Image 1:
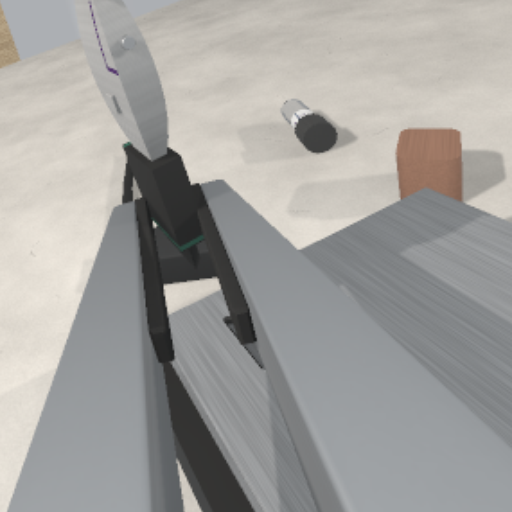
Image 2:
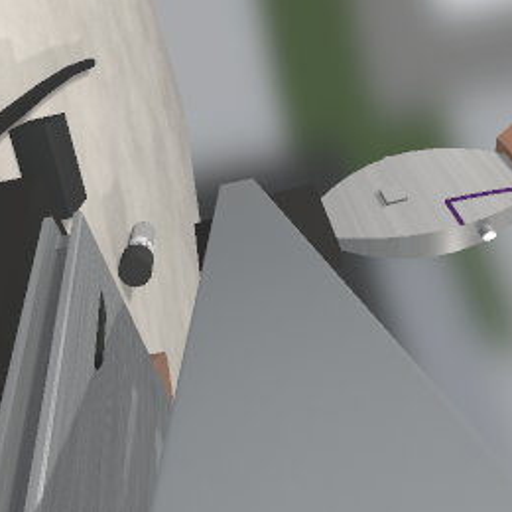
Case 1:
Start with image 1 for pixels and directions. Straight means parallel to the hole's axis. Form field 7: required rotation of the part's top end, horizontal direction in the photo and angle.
Right, 4°
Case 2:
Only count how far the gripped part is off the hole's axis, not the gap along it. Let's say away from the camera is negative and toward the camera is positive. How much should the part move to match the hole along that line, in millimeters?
+6.0 mm
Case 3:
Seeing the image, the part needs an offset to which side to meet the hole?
The right
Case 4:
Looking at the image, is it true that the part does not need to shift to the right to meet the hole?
No
